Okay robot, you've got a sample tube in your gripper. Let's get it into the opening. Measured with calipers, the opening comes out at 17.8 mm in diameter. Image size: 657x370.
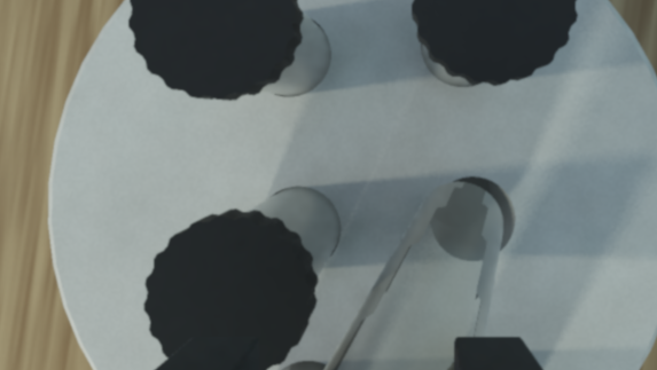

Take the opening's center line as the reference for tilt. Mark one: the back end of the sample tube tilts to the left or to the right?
left
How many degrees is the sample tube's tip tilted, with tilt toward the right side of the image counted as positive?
10°
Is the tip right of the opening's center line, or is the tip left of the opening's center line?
Left
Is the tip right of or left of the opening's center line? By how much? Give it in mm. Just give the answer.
Left, 3 mm
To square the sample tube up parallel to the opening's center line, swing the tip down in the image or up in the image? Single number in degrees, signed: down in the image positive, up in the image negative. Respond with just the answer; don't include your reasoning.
9
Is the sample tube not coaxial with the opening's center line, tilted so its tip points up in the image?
Yes
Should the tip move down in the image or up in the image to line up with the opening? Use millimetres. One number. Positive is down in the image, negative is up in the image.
0
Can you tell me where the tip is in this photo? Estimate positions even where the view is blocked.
[460, 222]
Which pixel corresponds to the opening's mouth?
[472, 218]
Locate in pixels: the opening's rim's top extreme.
[472, 176]
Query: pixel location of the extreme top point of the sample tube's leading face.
[459, 184]
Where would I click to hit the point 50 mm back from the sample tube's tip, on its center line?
[421, 330]
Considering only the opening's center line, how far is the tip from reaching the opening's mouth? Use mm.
Hard to tell from nearly end-on: about 0 to 14 mm. A look from the side would help.
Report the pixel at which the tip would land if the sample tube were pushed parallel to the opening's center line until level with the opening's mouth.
[458, 217]
